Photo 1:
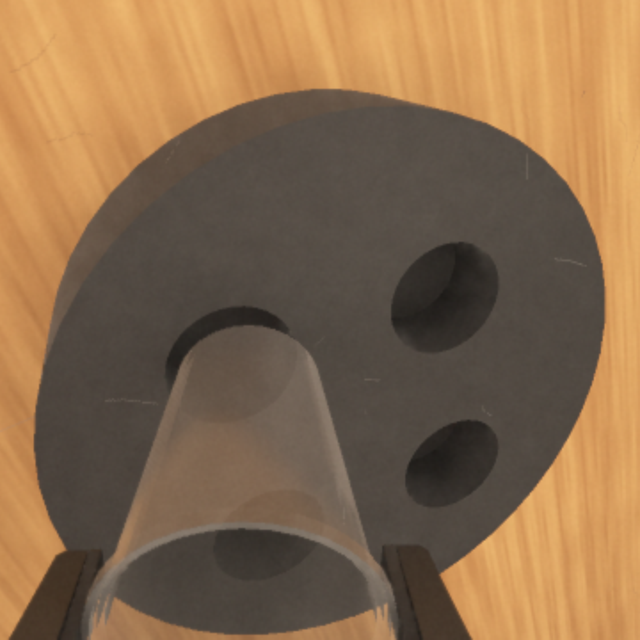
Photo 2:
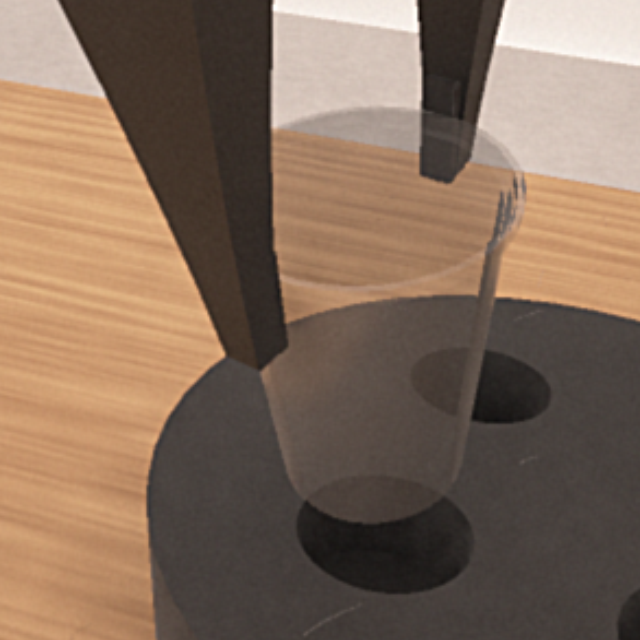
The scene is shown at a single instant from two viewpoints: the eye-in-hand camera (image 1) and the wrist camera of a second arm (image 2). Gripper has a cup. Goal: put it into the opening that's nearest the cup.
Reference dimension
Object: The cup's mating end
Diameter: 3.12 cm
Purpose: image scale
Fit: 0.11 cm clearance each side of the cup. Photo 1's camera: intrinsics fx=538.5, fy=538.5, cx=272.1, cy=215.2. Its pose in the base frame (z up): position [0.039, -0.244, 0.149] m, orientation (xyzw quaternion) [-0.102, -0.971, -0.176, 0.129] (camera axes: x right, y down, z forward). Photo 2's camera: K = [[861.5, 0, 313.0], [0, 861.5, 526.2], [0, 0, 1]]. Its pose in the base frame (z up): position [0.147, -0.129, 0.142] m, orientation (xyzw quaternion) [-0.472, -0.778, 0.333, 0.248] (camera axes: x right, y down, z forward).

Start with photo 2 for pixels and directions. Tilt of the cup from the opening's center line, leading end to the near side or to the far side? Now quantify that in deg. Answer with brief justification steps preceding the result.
If it were straight, the cup would be seen about 54° from end-on
It's seen about 41° from end-on
Its rear end leans 54 - 41 = 13° to the near side, so its leading end points to the far side
Answer: Far side, 13 deg

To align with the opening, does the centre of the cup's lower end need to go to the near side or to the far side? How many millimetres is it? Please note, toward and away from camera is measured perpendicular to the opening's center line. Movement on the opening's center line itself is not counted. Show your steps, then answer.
Photo 2: leading end at (372, 451), opening at (385, 529)
Photo 1: leading end at (248, 387), opening at (233, 366)
Let g be the gap along the axis, d the offset away from photo 2's camera, and s the offset to the right in photo 2
s ≈ -4.4 mm
In photo 2 it looks 13.2 mm out along the axis: 0.76 g + 0.65 d + 0.01 s = 13.2
In photo 1 it looks 1.5 mm across the axis (right is positive): 0.99 d + 0.17 s = 1.5
Solving: g = 15.5 mm, d = 2.3 mm
Answer: Near side, 2.3 mm

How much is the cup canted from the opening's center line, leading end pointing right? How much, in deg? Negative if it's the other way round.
6

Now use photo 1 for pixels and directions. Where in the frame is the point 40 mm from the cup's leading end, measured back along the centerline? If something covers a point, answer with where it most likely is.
(243, 559)

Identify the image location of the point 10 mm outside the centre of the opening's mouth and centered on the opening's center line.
(242, 391)

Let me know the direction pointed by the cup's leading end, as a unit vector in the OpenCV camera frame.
[-0.02, -0.33, 0.94]

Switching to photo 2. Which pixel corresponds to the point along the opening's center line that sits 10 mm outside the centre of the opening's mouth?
(392, 487)

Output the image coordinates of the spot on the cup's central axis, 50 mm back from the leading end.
(364, 197)

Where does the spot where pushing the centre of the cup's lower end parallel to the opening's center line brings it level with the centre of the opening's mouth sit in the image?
(363, 518)

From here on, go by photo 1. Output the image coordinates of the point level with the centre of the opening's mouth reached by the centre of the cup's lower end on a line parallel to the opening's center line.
(232, 349)
